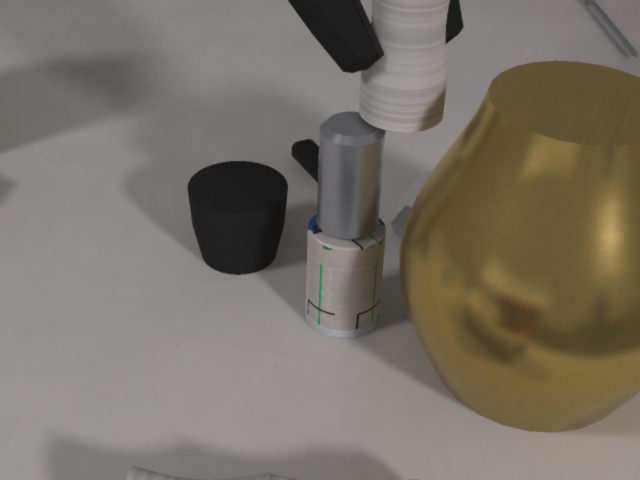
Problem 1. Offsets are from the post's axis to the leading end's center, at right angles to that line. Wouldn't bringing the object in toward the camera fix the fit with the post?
Yes

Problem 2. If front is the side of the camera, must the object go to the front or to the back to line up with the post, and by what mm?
To the front, 7 mm.

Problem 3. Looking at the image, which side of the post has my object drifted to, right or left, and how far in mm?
Right, 14 mm

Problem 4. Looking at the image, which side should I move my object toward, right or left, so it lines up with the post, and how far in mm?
Left, 14 mm
